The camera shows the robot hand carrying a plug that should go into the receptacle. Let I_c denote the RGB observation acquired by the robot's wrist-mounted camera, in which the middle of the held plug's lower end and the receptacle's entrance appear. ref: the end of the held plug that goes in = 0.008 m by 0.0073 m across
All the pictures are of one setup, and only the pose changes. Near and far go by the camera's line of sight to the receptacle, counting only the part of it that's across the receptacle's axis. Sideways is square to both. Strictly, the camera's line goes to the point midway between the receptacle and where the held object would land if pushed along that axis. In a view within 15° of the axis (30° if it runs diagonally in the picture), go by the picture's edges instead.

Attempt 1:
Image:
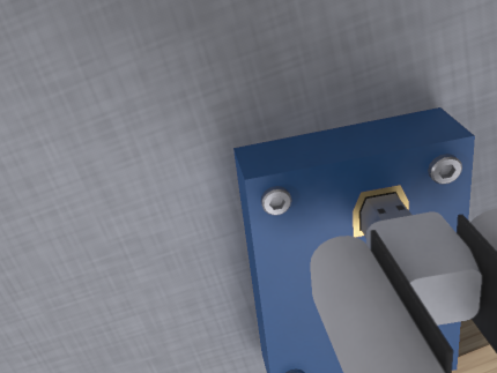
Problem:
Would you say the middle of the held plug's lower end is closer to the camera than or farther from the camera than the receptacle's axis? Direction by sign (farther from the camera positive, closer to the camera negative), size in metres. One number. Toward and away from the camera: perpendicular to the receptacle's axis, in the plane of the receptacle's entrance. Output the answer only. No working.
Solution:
0.0000
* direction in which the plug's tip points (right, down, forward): [0.00, -0.53, 0.85]
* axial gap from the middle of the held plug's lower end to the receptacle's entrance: 0.0002 m

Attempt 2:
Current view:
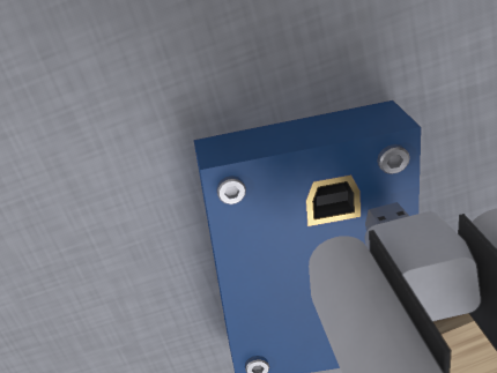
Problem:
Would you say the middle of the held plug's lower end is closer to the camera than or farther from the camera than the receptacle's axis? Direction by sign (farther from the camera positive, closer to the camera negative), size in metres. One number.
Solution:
0.0075
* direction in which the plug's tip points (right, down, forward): [0.07, -0.42, 0.91]
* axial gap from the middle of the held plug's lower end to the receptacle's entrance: 0.0051 m

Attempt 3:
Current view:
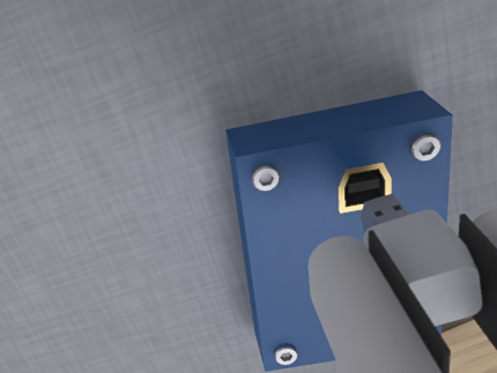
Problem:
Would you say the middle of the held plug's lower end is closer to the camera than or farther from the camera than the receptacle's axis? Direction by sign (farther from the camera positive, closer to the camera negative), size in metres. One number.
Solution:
0.0014
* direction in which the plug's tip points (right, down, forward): [0.00, -0.52, 0.85]
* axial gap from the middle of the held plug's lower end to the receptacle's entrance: 0.0087 m

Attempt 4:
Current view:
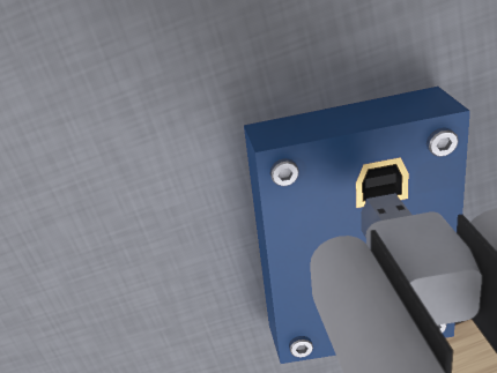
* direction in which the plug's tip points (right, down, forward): [0.00, -0.53, 0.85]
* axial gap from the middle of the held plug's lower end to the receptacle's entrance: 0.0111 m

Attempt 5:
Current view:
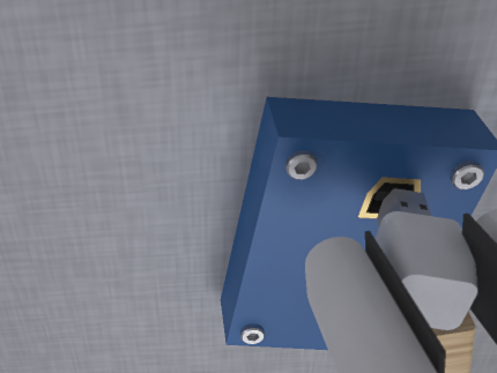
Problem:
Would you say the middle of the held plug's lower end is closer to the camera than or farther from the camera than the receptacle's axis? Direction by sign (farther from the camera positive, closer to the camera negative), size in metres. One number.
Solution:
0.0009
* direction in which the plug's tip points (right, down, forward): [0.18, -0.59, 0.79]
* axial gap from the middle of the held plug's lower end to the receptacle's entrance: 0.0020 m

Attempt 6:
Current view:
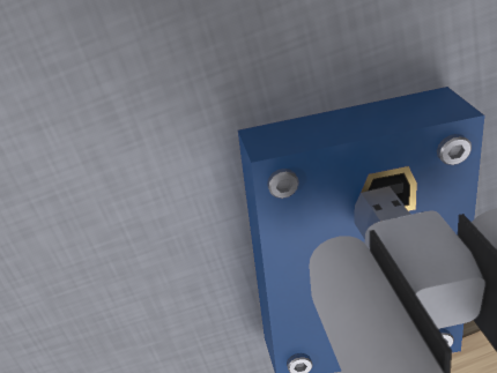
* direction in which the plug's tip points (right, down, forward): [-0.09, -0.61, 0.78]
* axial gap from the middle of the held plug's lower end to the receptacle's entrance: 0.0007 m

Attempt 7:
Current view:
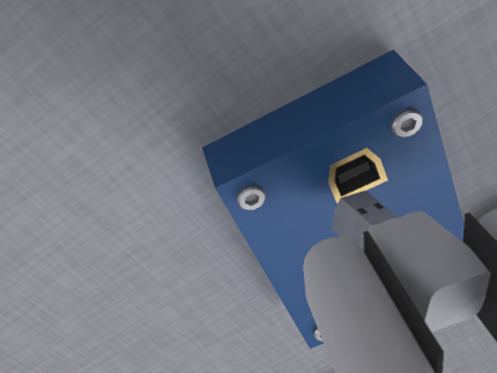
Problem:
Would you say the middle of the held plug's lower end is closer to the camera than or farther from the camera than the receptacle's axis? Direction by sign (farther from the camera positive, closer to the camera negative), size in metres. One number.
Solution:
0.0009
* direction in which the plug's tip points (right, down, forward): [-0.33, -0.57, 0.75]
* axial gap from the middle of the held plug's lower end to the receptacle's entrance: 0.0070 m
